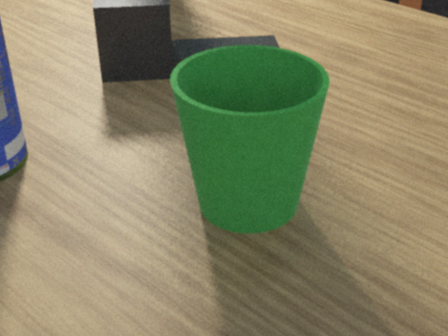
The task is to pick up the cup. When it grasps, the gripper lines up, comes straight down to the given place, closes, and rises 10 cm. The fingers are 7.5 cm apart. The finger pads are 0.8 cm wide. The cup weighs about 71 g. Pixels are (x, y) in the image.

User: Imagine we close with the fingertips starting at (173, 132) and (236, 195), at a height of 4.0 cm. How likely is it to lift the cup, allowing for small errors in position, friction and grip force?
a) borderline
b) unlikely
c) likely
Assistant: a
